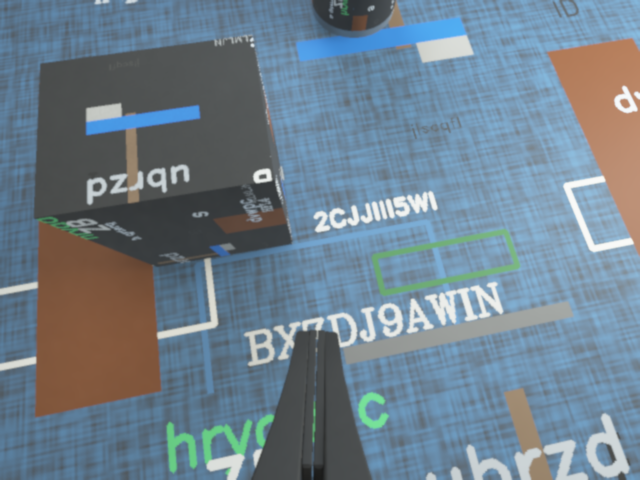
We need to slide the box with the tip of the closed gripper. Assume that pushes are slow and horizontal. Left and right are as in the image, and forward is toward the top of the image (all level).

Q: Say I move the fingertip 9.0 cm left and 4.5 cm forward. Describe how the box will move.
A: It slides, and turns clockwise by about 15° (seen from above).

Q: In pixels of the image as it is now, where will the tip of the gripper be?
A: (64, 205)

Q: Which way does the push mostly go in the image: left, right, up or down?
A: left

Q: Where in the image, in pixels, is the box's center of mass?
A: (195, 174)

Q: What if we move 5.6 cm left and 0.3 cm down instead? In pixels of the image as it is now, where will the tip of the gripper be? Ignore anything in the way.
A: (146, 337)

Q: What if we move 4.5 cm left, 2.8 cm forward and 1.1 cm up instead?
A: (172, 247)

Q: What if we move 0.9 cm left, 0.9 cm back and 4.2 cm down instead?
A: (296, 358)
